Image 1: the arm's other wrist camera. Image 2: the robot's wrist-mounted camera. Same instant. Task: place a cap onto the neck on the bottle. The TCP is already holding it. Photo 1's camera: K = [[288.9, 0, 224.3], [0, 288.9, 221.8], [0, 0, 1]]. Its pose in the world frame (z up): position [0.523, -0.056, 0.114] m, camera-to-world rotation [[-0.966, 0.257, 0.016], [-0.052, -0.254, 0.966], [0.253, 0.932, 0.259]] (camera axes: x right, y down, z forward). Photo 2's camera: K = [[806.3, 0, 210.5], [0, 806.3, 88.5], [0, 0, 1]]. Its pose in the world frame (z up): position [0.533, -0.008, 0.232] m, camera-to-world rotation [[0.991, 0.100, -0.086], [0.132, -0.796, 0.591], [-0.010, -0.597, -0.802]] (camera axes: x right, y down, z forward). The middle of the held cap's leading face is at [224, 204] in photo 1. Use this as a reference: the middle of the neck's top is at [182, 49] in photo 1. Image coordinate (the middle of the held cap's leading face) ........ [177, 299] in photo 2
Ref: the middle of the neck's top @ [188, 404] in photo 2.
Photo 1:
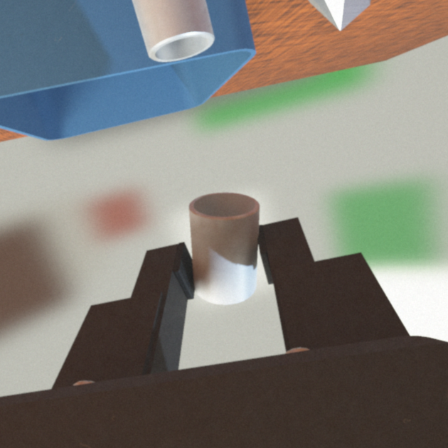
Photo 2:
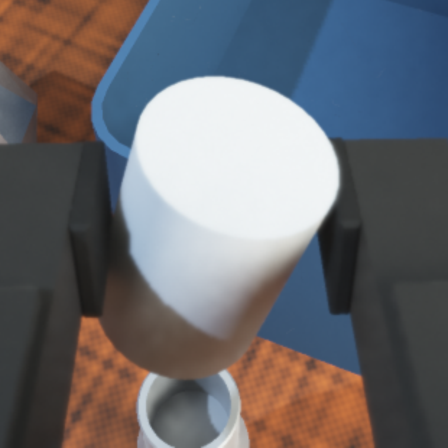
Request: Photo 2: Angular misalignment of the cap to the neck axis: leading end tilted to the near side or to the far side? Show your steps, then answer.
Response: Leading end at [177, 299]
20 mm back along its center line: [215, 207]
If it were straight, that would be at [169, 229]
The difference has a component of 19.2 px to the far side
At about 8.06 px/mm, that's 19.2 / 8.06 = 2.4 mm
Its tail end leans asin(2.4 / 20) = 7° that way, so its leading end points to the near side
Final answer: Near side
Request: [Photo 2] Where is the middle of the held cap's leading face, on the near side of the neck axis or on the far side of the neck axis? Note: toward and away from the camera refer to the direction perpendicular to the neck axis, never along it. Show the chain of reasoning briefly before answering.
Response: Photo 2: leading end at [177, 299], neck at [188, 404]
Photo 1: leading end at [224, 204], neck at [182, 49]
Let g be the gap along the axis, d the offset away from photo 2's camera, and s the offset to the right in photo 2
s ≈ 0.1 mm
In photo 2 it looks 12.7 mm out along the axis: 0.27 g + 0.96 d = 12.7
In photo 1 it looks 42.0 mm out along the axis: 0.96 g + 0.28 d + 0.08 s = 42.0
Solving: g = 43.4 mm, d = 1.0 mm
Final answer: Far side
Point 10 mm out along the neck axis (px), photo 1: [192, 88]
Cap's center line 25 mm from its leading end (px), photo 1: [225, 271]
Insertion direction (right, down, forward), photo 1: [-0.25, -0.93, -0.26]
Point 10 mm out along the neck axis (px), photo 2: [186, 386]
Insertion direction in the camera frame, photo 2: [0.01, 0.60, 0.80]
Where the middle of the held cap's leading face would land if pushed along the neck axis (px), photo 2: [188, 397]
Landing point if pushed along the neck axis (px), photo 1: [183, 50]
